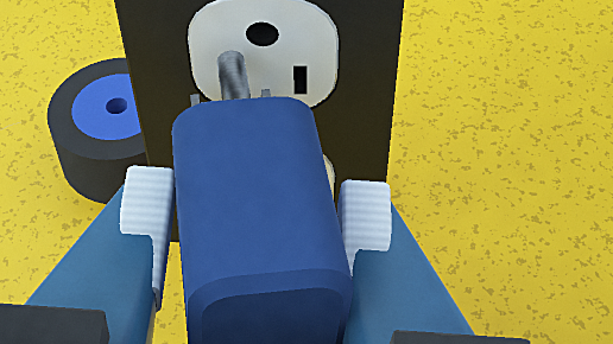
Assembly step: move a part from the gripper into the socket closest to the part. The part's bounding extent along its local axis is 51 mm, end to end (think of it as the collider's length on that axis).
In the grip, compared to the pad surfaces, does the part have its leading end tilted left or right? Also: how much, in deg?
Left, 10.5 degrees
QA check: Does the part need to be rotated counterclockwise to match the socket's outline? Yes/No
Yes
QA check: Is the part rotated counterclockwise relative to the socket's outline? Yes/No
No
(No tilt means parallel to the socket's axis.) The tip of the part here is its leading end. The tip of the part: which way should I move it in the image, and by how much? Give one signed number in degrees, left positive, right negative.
-10.7°
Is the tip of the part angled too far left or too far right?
Too far left
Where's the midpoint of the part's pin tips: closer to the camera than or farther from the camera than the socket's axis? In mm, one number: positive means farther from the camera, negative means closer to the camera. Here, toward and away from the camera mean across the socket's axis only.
5.2
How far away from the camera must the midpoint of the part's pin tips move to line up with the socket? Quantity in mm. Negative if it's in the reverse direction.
-5.2
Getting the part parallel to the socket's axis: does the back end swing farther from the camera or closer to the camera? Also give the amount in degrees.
Farther, 1.2 degrees
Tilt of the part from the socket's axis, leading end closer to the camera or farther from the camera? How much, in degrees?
Farther, 1.2 degrees
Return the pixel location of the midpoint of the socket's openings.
(263, 59)
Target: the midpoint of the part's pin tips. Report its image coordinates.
(229, 82)
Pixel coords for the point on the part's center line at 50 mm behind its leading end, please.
(269, 338)
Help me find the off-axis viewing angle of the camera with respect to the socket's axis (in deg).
44.6 degrees
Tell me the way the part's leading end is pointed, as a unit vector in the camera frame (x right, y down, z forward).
[-0.13, -0.71, 0.69]
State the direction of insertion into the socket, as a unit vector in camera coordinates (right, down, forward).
[0.06, -0.72, 0.69]
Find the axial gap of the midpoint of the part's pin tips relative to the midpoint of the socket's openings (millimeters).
1.4 mm
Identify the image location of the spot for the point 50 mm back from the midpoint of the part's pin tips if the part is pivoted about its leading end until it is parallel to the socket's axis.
(201, 341)
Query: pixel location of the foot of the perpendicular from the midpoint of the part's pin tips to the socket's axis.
(263, 64)
